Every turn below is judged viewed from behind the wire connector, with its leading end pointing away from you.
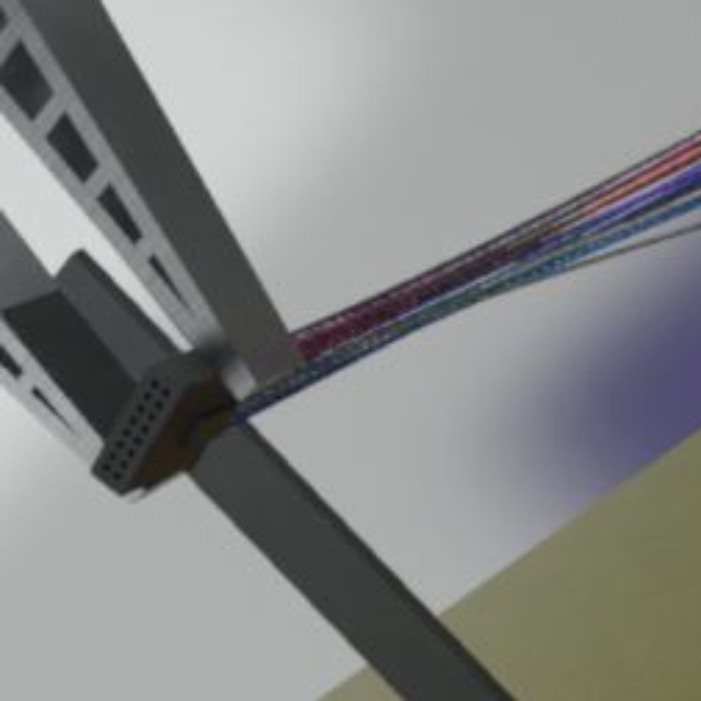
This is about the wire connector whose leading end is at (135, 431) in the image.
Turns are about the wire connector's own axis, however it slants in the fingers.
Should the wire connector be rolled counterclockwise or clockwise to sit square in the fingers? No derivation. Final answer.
Counterclockwise
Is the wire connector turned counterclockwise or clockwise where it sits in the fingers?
Clockwise
